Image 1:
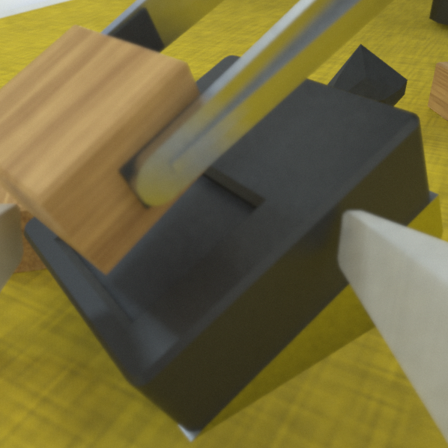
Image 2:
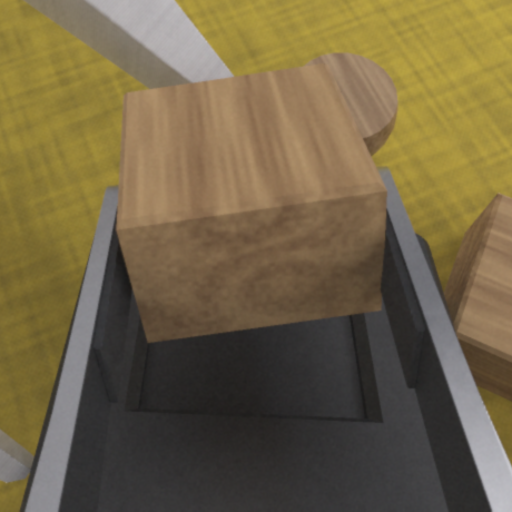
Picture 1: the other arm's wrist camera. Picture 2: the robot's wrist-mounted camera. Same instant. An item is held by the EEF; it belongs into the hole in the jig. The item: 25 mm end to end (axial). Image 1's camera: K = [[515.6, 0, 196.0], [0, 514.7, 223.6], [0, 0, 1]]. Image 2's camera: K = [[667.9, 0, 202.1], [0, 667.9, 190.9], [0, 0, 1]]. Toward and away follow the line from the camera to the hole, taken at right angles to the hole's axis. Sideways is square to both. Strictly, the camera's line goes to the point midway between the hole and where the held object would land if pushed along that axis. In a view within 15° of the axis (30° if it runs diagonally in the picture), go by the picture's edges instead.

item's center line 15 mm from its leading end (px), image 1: [85, 135]
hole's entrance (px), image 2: [252, 317]
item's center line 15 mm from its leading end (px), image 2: [242, 184]
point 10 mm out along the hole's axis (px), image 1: [131, 195]
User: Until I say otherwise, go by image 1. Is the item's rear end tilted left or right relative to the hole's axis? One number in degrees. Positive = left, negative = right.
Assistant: -1
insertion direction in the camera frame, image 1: [0.40, 0.62, 0.68]
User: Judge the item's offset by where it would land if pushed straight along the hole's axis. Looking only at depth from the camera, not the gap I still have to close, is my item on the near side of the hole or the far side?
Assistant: It's on the near side.
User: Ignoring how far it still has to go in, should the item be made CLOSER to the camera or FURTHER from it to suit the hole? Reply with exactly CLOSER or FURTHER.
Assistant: FURTHER
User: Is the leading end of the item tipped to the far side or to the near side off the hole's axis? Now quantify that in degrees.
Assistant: 7° to the far side
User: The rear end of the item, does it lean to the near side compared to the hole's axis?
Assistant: yes
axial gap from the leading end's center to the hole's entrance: 17 mm
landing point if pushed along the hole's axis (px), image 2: [246, 314]
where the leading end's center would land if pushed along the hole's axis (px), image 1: [150, 225]
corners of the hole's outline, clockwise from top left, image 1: [62, 237], [168, 147], [255, 201], [128, 317]
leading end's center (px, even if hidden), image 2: [250, 251]
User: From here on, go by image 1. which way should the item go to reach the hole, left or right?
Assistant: right
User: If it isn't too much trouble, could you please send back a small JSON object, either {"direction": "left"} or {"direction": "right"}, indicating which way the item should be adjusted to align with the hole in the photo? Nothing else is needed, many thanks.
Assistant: {"direction": "right"}
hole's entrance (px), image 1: [150, 221]
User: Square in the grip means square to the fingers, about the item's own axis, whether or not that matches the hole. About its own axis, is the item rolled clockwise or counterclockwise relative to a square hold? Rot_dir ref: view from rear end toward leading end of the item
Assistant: counterclockwise
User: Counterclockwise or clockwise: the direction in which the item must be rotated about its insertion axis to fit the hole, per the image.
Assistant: clockwise
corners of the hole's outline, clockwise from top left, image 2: [161, 244], [343, 250], [369, 411], [137, 401]
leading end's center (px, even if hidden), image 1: [117, 180]
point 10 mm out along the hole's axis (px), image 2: [254, 281]
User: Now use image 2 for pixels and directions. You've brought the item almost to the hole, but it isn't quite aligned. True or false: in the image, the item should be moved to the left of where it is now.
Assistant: False
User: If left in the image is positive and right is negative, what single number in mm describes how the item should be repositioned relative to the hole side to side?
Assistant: -1 mm
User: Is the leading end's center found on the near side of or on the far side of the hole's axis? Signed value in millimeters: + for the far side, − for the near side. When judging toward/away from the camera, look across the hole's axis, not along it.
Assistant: +1
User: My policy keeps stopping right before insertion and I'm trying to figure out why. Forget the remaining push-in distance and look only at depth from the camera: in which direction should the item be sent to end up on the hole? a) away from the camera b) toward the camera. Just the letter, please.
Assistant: b
